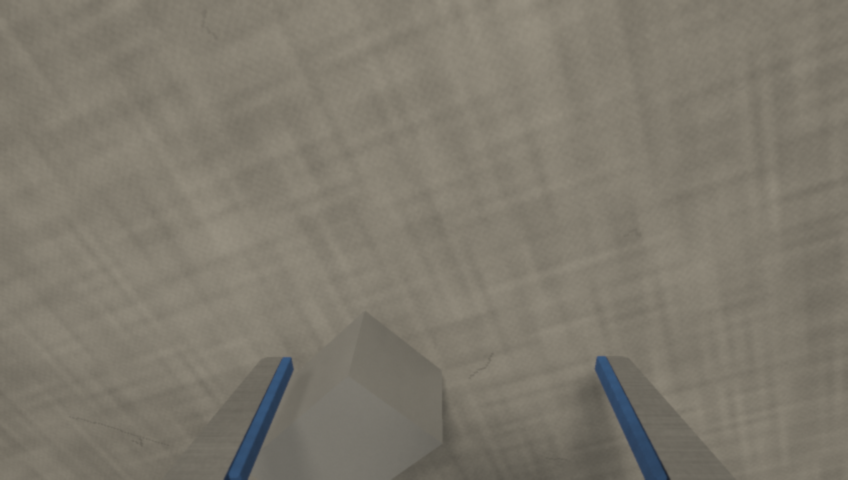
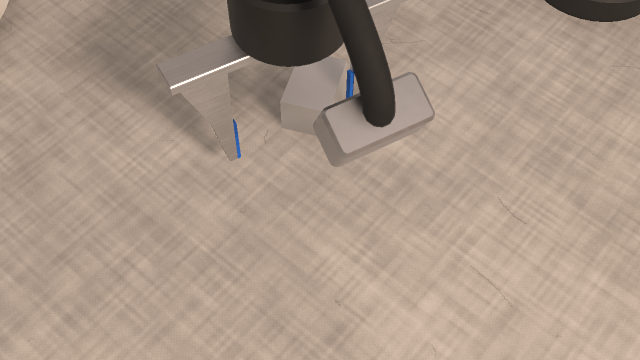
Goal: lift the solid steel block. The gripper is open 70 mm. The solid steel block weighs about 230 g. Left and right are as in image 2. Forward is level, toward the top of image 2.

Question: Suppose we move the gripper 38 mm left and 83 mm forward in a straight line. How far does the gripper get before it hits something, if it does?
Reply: About 12 mm
